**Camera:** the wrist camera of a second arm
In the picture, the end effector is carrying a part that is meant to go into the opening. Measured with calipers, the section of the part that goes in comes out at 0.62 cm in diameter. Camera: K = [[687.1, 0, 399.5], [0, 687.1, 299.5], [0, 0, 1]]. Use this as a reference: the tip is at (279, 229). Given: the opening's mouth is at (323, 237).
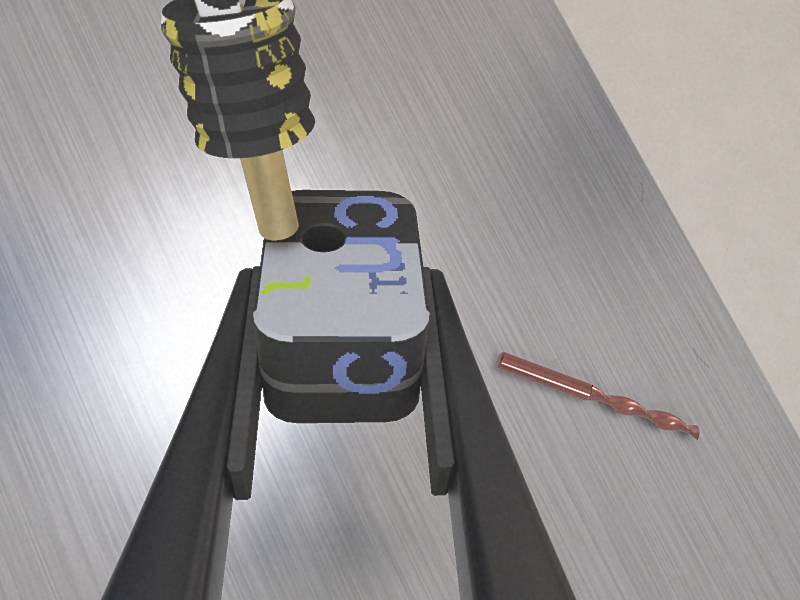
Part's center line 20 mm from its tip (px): (250, 108)
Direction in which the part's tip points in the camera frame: [0.09, 0.77, 0.64]
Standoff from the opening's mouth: 3 mm
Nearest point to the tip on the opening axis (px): (323, 223)
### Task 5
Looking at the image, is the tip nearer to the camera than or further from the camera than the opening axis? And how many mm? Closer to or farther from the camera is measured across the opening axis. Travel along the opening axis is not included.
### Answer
Nearer, 1 mm
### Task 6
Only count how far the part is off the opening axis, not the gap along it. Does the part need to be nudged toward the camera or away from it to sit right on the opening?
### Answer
Away from it
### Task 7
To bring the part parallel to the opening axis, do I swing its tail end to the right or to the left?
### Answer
Right
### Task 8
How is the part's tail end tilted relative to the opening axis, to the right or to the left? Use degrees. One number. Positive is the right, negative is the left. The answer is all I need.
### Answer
-8
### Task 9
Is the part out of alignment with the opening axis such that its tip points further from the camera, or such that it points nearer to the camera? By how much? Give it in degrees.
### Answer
Nearer, 4°
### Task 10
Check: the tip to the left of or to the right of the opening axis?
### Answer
Left
